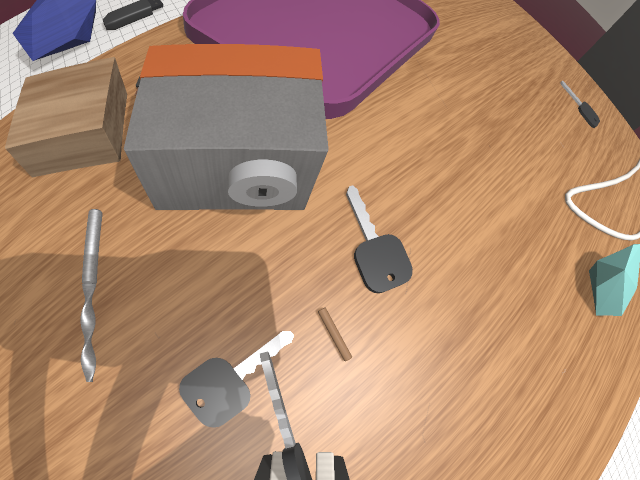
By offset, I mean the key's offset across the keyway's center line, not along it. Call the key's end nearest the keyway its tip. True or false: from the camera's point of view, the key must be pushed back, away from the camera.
True
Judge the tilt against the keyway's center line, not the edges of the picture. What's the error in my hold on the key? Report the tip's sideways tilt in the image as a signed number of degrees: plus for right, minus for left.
-11°
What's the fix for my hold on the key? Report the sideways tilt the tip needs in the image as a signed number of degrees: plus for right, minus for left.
11°
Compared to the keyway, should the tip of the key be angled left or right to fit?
Right.
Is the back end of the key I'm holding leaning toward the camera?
Yes.
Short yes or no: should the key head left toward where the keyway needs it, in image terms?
No
